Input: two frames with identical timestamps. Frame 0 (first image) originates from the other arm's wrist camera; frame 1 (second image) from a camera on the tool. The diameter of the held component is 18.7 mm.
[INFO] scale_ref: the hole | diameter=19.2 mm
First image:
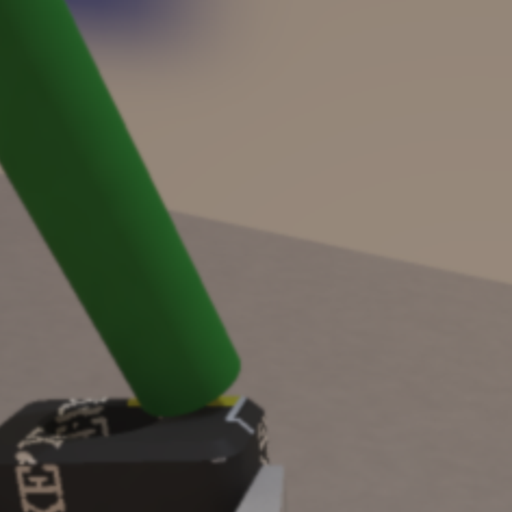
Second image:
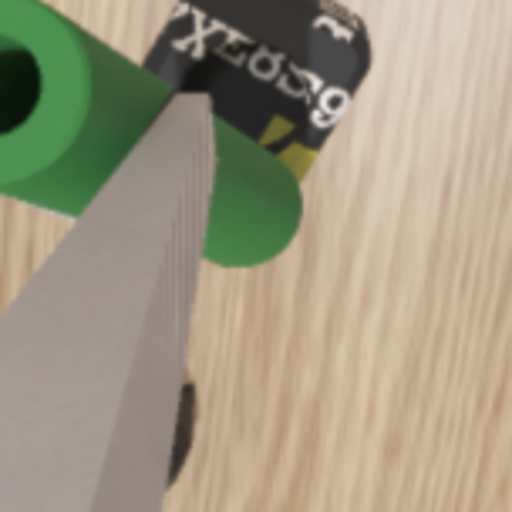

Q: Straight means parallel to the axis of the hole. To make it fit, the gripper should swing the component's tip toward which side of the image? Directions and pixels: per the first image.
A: Left
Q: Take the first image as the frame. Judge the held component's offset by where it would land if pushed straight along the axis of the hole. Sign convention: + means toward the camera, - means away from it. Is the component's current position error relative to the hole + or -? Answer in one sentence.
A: The error is -.
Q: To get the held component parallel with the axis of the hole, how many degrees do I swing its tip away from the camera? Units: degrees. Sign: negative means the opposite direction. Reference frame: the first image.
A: -16.4
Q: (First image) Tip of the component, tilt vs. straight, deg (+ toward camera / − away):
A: -16.4°
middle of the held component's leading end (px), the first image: (190, 381)
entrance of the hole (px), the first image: (102, 417)
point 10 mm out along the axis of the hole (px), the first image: (93, 359)
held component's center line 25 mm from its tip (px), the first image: (123, 257)
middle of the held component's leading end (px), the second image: (242, 207)
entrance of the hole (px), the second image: (244, 104)
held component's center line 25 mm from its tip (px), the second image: (201, 187)
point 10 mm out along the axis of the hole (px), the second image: (242, 119)
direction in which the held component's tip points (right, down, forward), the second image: [-0.01, 0.12, 0.99]
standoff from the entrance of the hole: 4.1 mm
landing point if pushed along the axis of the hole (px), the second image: (242, 200)
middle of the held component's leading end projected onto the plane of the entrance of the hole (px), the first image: (192, 403)
